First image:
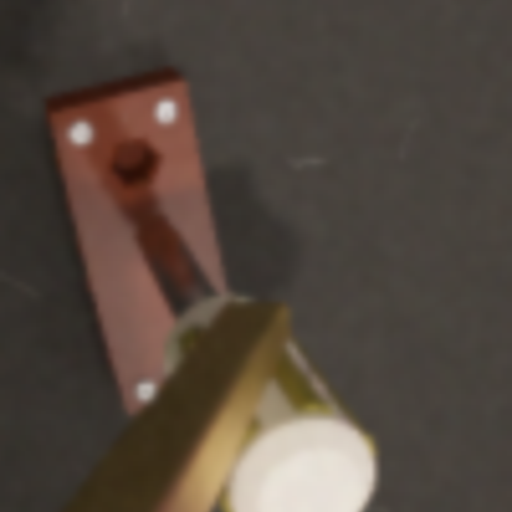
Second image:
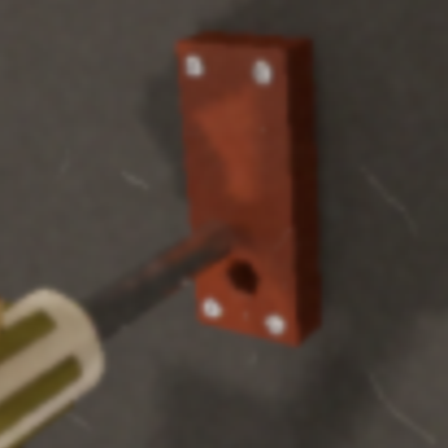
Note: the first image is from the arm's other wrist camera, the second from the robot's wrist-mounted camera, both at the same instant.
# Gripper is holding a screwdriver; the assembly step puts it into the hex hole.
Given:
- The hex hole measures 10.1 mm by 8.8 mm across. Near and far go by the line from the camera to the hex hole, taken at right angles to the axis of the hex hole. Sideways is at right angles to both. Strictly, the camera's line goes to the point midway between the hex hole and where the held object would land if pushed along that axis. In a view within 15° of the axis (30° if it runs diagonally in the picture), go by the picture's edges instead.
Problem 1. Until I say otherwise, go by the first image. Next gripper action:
Turn the screwdriver 3 degrees counterclockwise, as seen from its tail end. Shift the screwdriver 0.8 mm left and 13.8 mm up in the image. Then push it straight in.
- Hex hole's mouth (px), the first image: (135, 164)
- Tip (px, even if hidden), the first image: (154, 232)
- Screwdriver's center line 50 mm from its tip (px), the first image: (211, 333)
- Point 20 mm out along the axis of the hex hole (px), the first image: (153, 195)
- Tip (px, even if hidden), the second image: (222, 235)
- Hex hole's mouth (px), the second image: (240, 278)
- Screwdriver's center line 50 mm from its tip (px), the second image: (86, 324)
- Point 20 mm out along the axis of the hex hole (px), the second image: (194, 312)
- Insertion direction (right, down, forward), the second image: [0.49, -0.33, 0.81]
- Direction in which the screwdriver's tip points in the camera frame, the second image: [0.49, -0.33, 0.81]
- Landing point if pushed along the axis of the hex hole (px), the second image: (236, 227)
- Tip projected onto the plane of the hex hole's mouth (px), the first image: (148, 222)
